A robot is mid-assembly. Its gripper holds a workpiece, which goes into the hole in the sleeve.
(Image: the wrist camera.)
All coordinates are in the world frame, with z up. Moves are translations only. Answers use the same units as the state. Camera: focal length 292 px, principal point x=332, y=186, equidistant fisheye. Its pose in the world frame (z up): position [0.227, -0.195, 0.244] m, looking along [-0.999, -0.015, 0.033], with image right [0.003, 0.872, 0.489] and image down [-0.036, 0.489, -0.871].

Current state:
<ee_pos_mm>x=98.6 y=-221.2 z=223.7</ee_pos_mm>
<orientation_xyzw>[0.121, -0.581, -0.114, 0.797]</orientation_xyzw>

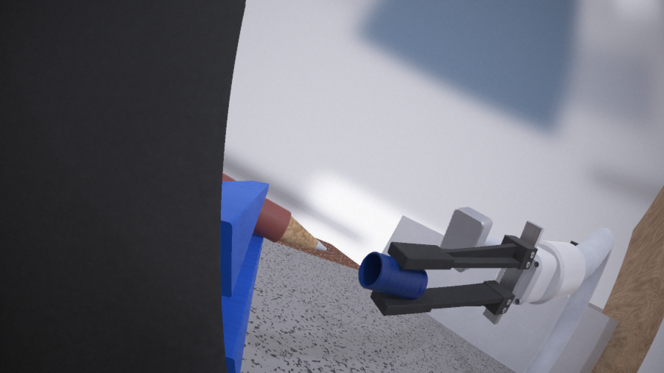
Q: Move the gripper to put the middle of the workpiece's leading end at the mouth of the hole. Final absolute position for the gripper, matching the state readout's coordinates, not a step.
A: x=91.0 y=-195.7 z=224.1
